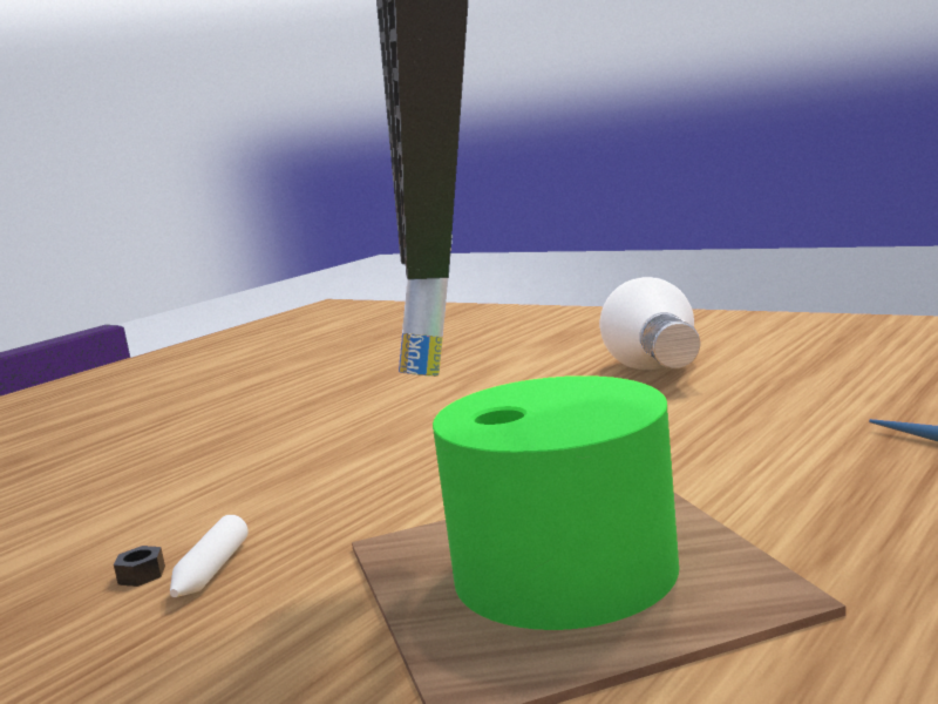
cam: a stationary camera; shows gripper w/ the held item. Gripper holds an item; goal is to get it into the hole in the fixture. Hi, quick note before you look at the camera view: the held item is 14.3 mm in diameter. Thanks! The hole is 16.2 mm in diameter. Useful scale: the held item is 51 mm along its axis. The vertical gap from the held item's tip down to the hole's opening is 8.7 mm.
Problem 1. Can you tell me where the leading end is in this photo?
[418, 374]
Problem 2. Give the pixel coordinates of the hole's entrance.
[498, 415]
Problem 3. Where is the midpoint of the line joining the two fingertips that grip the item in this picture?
[423, 269]
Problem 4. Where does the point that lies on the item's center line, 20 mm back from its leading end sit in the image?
[424, 317]
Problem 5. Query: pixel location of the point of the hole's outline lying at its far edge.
[496, 407]
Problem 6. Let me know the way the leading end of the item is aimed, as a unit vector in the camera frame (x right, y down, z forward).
[-0.10, 1.00, 0.02]
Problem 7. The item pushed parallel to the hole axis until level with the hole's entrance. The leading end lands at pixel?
[422, 398]
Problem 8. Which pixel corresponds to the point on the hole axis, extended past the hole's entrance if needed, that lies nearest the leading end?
[495, 389]
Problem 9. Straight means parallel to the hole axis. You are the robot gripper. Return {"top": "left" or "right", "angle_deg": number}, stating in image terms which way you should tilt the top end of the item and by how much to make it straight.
{"top": "left", "angle_deg": 13}
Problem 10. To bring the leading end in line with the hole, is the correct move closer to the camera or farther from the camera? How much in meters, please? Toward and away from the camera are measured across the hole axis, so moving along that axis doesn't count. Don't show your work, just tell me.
0.031 m closer
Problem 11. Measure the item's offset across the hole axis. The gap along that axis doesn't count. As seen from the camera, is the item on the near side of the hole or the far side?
far
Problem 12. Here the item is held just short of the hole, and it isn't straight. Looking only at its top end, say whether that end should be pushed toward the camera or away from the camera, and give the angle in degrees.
Toward the camera, 13°
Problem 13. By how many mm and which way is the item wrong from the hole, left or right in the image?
25 mm left
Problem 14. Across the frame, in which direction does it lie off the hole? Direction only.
left
